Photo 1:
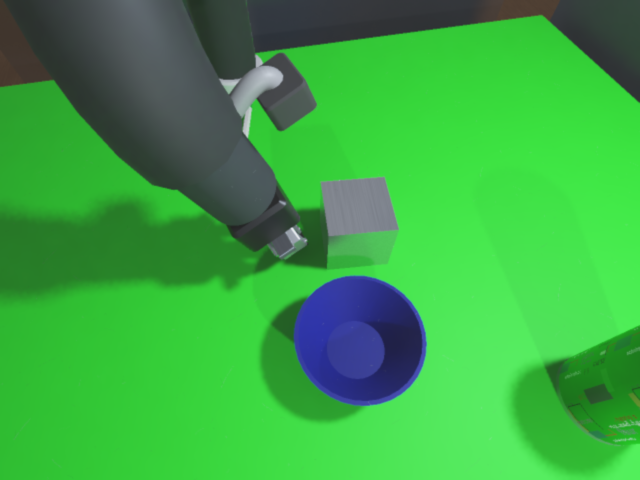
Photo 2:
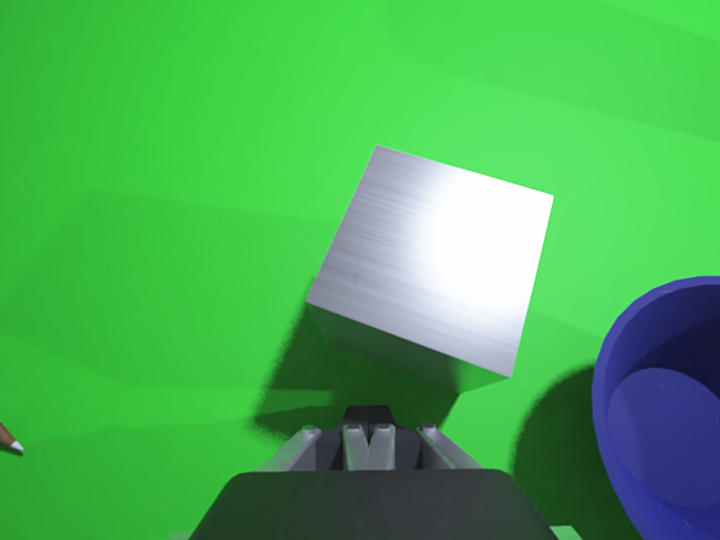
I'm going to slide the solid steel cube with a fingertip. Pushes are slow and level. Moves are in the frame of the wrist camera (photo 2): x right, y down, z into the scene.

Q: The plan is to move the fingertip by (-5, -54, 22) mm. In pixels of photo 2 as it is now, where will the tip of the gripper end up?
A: (356, 299)

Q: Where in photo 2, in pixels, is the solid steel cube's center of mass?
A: (422, 280)

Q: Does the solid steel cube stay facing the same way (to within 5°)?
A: No
